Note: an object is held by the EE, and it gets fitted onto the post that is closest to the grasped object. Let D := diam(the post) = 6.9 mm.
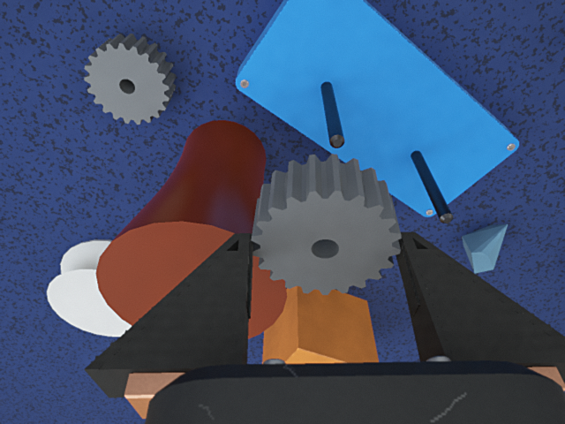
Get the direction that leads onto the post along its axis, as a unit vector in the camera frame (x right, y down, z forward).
[0.01, -0.63, 0.78]

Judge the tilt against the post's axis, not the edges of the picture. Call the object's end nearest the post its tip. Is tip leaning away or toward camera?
toward

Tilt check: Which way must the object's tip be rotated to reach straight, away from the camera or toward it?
The tip must be rotated 1.9° away from the camera.

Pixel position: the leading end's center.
x=323, y=210

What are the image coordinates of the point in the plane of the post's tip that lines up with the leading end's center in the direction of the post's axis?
x=316, y=146

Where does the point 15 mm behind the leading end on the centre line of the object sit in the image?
x=324, y=240

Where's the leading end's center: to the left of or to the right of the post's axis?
Left

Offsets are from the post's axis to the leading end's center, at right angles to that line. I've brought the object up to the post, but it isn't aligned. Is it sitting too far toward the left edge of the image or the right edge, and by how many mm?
The left edge, 9.5 mm

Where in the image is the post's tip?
x=337, y=143

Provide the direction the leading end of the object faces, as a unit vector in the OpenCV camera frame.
[0.05, -0.66, 0.75]

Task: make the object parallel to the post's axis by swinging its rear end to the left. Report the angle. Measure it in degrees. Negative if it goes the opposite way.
-2.5
